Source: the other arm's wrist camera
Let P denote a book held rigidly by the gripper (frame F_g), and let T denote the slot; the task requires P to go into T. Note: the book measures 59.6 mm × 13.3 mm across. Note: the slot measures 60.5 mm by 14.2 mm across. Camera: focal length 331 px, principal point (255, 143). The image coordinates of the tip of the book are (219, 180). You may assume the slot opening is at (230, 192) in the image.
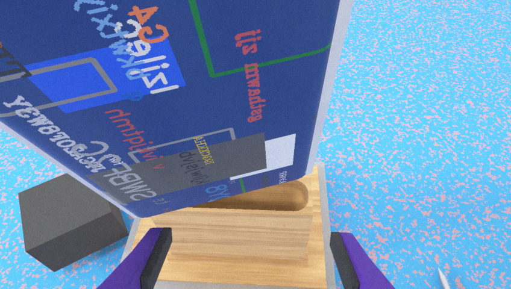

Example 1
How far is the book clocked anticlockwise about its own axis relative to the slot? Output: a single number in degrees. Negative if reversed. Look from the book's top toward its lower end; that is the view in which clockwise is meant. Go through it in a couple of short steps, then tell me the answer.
Across its lower end, its midline runs from (131, 202) to (305, 158)
Matched to the slot, that would run from (133, 177) to (310, 182)
So it's rolled about 17° anticlockwise
So: 17
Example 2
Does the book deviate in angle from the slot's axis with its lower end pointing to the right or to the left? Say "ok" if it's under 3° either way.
right
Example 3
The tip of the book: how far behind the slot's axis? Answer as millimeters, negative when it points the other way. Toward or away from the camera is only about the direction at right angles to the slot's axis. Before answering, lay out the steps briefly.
Lower end at (219, 180), slot at (230, 192)
Gap along the axis ≈ 20.7 mm
Pushed straight in, it lands at (226, 210)
Its miss has a component of 16.8 px toward the viewer
Scale that way ≈ 2.25 px/mm
Offset = 16.8 / 2.25 = 7.5 mm
So: -7.5
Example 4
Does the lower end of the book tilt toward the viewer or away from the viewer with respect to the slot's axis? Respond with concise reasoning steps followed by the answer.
Lower end at (219, 180)
50 mm back along its center line: (180, 87)
If it were straight, that would be at (193, 48)
The difference has a component of 31.3 px toward the viewer
At about 2.91 px/mm, that's 31.3 / 2.91 = 10.8 mm
Its top leans asin(10.8 / 50) = 12° that way, so its lower end points away from the viewer
So: away
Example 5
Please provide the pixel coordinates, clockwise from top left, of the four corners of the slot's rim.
(159, 175), (307, 180), (309, 211), (150, 206)
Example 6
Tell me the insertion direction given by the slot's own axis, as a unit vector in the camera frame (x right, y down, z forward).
[0.03, 0.65, 0.76]
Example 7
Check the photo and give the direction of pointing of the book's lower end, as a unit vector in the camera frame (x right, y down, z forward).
[0.06, 0.46, 0.89]
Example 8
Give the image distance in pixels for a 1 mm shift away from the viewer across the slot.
2.2
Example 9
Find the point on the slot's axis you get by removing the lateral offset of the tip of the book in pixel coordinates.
(225, 160)
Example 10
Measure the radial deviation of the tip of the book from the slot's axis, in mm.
8.1 mm
